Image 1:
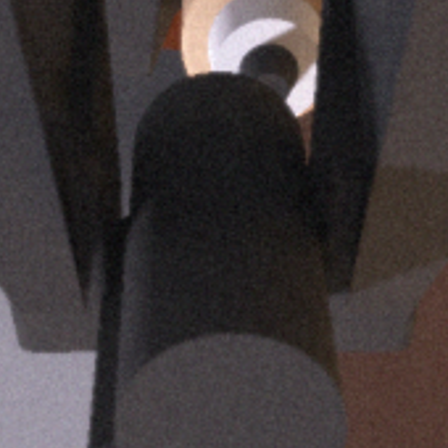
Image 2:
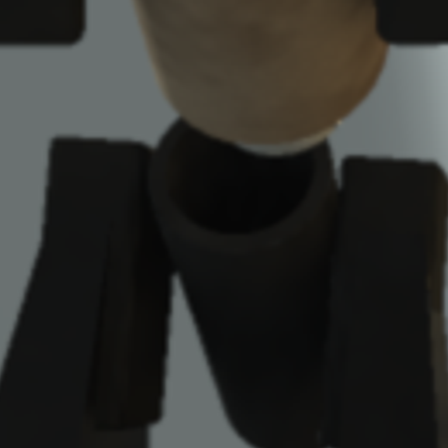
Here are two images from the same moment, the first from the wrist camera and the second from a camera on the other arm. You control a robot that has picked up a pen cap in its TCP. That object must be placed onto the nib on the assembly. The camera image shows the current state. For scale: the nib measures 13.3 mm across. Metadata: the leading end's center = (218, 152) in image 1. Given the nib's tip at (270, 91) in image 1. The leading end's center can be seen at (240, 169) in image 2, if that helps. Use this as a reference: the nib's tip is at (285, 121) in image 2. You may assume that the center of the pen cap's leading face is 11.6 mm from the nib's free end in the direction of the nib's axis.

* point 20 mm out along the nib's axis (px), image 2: (306, 227)
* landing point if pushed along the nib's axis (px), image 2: (224, 104)

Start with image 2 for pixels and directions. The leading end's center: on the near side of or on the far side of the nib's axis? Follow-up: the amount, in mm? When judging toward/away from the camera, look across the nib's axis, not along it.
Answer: far side, 3.0 mm

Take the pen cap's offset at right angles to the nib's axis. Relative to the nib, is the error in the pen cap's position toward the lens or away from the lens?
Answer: Away from the lens
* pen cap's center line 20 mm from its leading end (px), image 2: (265, 270)

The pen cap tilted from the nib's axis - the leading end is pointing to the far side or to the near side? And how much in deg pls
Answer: far side, 1.9°

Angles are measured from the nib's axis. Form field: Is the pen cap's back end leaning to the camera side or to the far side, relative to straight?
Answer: The back end leans 1.9° to the camera side.
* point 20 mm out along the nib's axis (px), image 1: (277, 179)
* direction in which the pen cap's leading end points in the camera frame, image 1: [-0.03, -0.60, 0.80]
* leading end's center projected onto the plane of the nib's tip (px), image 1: (218, 103)
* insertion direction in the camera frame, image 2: [-0.09, -0.48, -0.87]

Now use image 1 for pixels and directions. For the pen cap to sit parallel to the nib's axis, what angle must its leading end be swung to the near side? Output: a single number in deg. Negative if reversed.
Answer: 1.6

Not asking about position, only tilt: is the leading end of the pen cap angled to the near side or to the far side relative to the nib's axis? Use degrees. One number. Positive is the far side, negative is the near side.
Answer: 1.6
